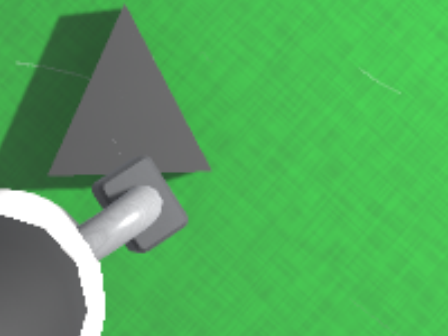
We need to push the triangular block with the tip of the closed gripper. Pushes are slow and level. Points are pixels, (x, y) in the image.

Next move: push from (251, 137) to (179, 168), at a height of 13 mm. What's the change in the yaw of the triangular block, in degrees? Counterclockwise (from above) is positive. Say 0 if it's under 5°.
-24

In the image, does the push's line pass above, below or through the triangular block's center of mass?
Below it

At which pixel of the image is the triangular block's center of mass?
(127, 116)
